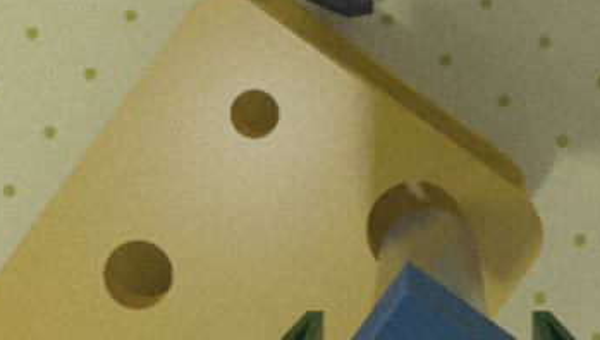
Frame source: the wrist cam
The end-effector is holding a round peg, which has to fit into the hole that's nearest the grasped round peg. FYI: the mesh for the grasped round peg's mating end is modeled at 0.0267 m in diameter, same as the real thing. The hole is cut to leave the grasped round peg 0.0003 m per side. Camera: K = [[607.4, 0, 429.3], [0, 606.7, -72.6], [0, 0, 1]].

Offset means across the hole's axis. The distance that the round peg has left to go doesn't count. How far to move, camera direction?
5.1 mm toward the camera.
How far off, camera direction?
5.1 mm too far from the camera.
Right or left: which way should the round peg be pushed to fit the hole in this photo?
It should be pushed to the left.
